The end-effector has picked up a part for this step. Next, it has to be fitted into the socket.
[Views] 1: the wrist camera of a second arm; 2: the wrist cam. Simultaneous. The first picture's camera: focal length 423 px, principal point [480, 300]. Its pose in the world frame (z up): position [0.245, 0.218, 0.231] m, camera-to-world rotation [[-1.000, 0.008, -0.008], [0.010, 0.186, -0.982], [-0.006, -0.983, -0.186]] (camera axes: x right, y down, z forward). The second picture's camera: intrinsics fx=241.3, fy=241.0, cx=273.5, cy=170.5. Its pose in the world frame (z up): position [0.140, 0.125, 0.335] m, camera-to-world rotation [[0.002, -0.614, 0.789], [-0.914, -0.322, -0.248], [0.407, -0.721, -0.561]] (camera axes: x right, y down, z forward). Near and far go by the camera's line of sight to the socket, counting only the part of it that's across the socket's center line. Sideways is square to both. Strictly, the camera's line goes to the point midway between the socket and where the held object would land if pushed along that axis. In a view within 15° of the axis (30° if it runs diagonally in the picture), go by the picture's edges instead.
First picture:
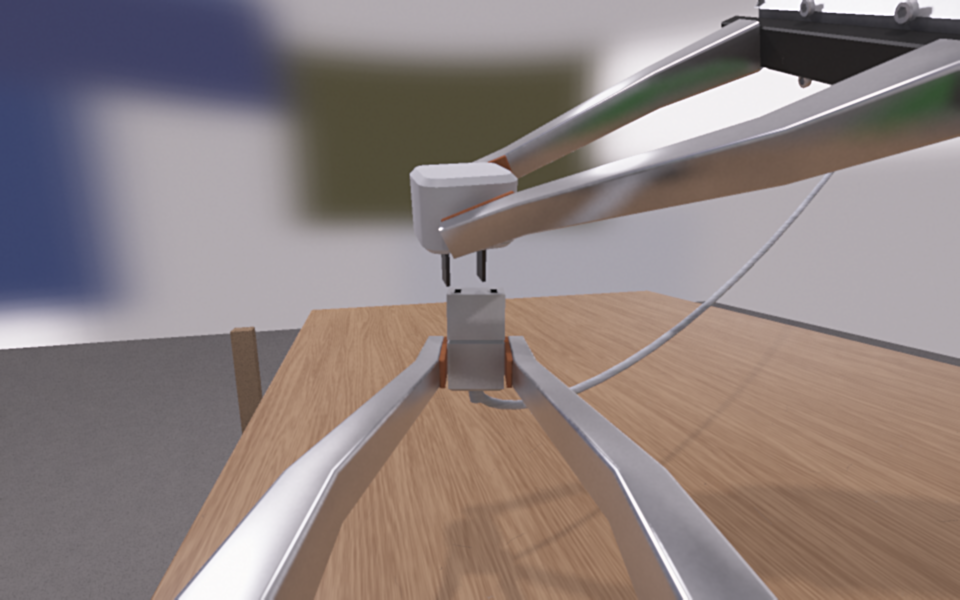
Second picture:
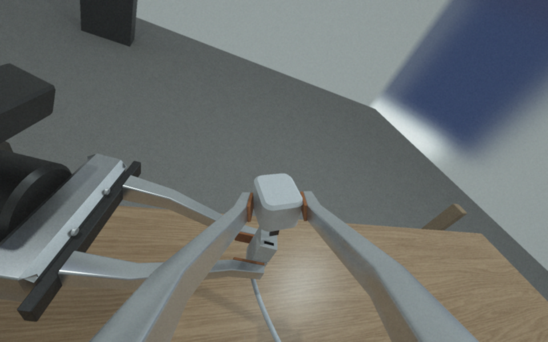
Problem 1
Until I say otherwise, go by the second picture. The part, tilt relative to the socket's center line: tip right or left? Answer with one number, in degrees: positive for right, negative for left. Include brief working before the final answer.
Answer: Tip at [271, 227]
30 mm back along its center line: [276, 197]
If it were straight, that would be at [288, 199]
The difference has a component of 11.3 px left
At about 1.59 px/mm, that's 11.3 / 1.59 = 7.1 mm
Its tail end leans asin(7.1 / 30) = 14° that way, so its tip points right
So: 14
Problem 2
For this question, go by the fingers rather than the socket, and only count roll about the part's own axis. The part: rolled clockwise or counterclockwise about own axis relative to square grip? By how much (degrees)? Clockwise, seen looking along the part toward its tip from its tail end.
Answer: counterclockwise, 17°
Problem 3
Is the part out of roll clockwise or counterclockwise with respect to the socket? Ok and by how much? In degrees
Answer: counterclockwise, 17°
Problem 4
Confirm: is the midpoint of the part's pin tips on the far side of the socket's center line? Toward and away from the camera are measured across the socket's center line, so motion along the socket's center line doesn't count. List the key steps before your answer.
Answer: The second picture: tip at [271, 227], socket at [269, 235]
The first picture: tip at [463, 281], socket at [475, 290]
Let g be the gap along the axis, d the offset away from the second picture's camera, and s the offset to the right in the second picture
s ≈ -1.9 mm
In the second picture it looks 5.1 mm out along the axis: 0.66 g + 0.75 d + 0.01 s = 5.1
In the first picture it looks 3.4 mm out along the axis: 0.98 g + 0.08 d + 0.18 s = 3.4
Solving: g = 3.5 mm, d = 3.7 mm
So: yes
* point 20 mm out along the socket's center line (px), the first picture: [475, 233]
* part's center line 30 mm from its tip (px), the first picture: [462, 195]
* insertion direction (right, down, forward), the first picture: [0.00, 0.98, 0.21]
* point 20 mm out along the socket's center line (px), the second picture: [280, 218]
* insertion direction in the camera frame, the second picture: [-0.38, 0.73, 0.57]
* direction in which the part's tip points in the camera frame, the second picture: [-0.13, 0.78, 0.61]
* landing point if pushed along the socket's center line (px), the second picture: [269, 230]
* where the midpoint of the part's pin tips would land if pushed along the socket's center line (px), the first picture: [464, 290]
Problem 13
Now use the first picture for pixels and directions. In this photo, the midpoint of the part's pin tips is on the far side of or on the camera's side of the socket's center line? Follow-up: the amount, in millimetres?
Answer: camera's side, 0.1 mm
